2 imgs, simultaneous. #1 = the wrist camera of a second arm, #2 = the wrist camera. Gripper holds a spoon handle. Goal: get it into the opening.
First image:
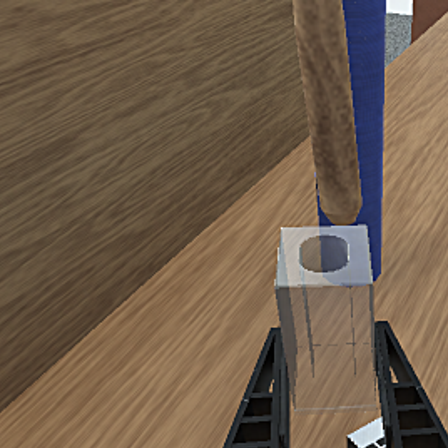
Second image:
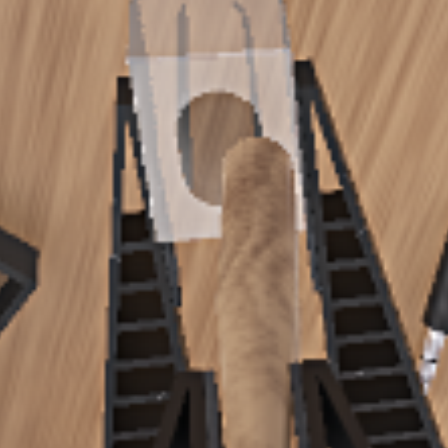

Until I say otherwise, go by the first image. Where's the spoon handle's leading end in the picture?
[343, 216]
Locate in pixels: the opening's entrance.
[324, 253]
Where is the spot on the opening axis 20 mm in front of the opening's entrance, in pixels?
[316, 166]
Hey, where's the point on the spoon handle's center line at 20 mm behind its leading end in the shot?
[331, 121]
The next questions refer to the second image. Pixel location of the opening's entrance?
[221, 150]
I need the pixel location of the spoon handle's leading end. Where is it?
[260, 174]
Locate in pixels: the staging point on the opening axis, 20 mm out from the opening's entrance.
[226, 222]
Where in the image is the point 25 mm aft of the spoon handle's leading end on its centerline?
[259, 273]
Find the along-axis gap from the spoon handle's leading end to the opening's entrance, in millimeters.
8.6
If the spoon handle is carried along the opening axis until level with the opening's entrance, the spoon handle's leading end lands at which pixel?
[257, 145]
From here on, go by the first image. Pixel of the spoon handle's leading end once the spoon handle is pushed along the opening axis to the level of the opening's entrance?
[345, 251]
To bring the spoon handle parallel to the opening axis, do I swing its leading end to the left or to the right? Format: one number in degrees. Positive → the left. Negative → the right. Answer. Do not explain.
3
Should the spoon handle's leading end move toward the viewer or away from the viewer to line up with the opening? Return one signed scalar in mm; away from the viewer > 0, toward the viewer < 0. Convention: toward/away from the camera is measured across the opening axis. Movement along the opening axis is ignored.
-0.2
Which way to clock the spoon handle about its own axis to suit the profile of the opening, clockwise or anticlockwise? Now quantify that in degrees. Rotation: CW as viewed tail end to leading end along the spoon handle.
0°
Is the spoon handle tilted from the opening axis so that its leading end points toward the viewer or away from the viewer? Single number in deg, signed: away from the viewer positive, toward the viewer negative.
0
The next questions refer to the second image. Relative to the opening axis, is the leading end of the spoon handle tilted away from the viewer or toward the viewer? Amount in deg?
0°
